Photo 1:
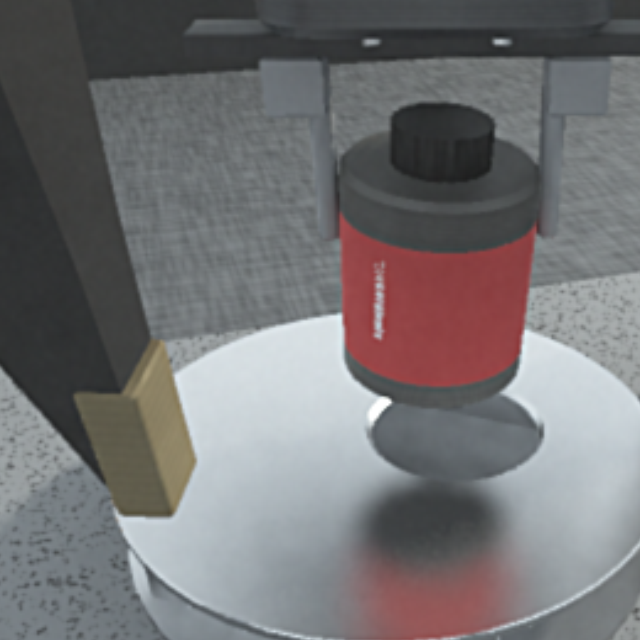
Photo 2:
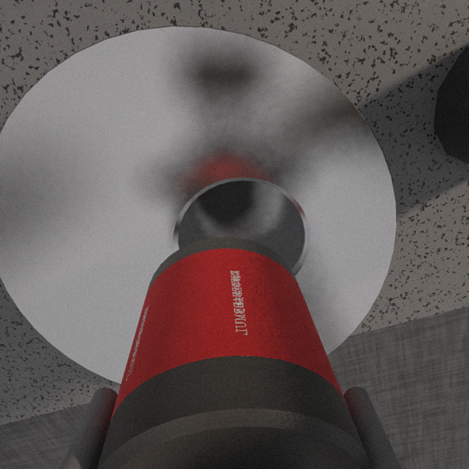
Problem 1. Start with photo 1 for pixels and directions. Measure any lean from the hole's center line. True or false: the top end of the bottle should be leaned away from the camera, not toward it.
True
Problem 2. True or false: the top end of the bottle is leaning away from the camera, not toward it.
False
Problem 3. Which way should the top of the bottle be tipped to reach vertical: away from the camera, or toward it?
away
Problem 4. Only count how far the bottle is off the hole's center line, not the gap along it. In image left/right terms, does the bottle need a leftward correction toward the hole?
No
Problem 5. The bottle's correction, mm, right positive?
8.5 mm
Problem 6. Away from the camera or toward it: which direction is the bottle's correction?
Away from the camera.
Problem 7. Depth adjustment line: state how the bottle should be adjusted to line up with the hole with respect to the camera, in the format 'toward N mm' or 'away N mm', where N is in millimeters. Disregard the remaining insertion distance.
away 8.6 mm
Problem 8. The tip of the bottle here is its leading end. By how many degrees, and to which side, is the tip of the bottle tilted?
2° to the left
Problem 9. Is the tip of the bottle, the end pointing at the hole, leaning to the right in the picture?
No
